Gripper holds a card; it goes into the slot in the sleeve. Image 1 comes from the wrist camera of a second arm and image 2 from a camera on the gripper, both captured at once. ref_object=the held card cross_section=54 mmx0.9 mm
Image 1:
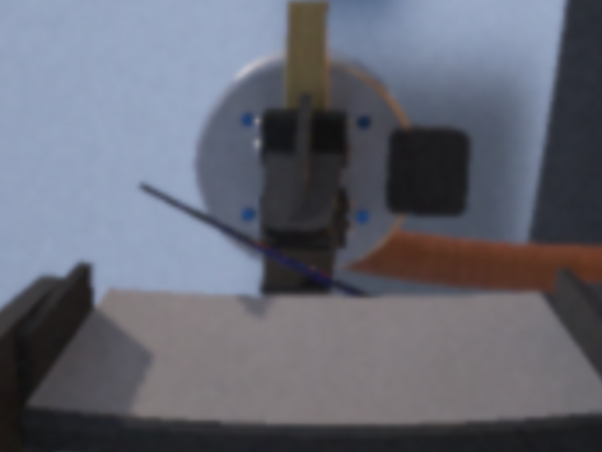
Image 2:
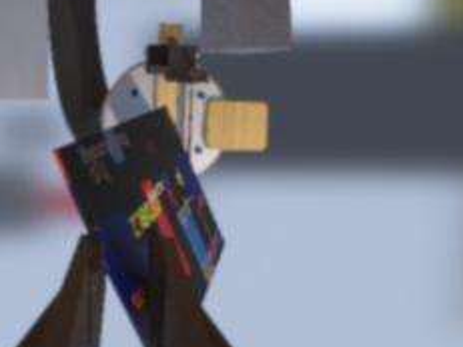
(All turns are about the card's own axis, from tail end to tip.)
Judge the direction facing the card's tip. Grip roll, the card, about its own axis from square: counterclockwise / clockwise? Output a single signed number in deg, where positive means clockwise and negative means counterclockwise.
26
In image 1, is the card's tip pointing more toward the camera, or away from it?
Toward
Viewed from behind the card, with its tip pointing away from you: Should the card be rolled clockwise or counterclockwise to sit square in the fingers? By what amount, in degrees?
Clockwise, 26 degrees
